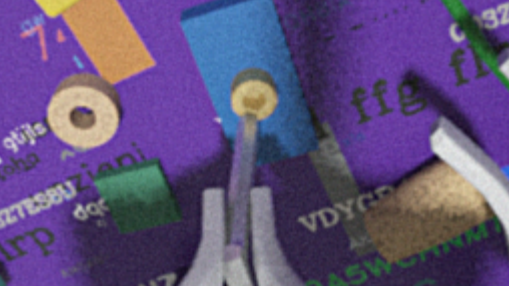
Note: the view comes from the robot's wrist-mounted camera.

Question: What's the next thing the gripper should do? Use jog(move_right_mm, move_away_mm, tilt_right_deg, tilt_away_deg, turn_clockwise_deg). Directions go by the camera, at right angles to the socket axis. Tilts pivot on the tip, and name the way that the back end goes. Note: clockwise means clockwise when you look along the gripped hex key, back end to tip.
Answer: jog(1.9, -5.2, 6, -2, -2)
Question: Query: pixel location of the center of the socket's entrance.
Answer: (254, 101)
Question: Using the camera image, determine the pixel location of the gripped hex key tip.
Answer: (248, 121)
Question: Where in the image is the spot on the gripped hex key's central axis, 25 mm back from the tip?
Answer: (242, 180)
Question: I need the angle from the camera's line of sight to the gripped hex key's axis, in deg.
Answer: 35
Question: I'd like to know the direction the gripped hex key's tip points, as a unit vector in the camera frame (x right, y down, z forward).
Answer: [0.09, -0.64, 0.76]
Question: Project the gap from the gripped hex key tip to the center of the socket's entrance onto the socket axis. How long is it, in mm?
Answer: 1.8 mm
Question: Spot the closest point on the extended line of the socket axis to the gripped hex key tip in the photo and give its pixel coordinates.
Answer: (254, 105)
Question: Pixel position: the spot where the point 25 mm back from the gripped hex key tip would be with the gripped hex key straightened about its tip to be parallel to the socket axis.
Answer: (252, 177)
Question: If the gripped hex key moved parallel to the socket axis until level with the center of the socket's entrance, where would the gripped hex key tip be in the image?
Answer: (248, 118)
